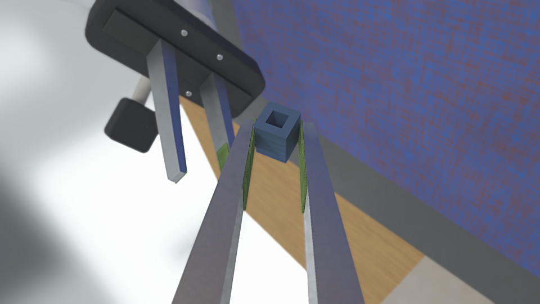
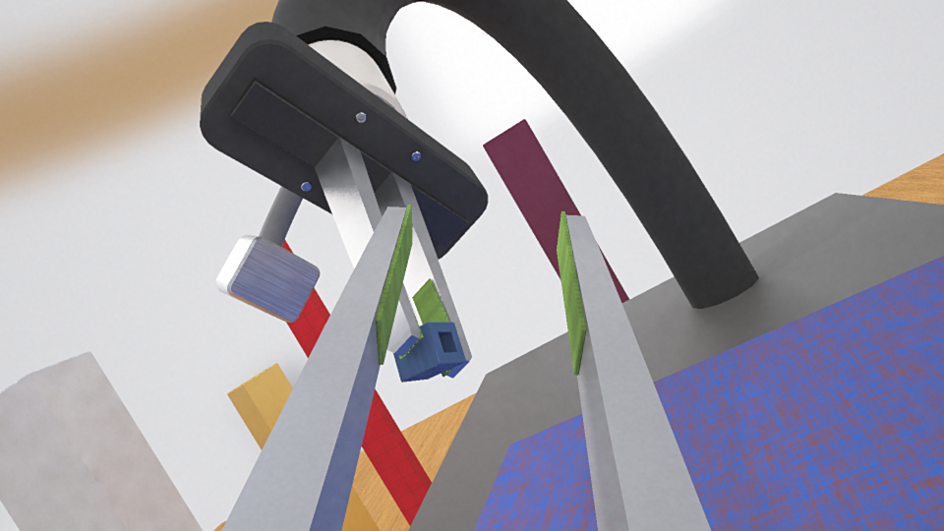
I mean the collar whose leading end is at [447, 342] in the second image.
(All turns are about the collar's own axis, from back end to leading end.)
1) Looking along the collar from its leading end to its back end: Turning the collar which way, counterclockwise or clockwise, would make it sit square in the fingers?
clockwise
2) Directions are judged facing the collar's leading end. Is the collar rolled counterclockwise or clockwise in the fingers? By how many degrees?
counterclockwise, 23.4°
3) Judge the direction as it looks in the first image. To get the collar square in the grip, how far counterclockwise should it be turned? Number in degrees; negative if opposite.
23.4
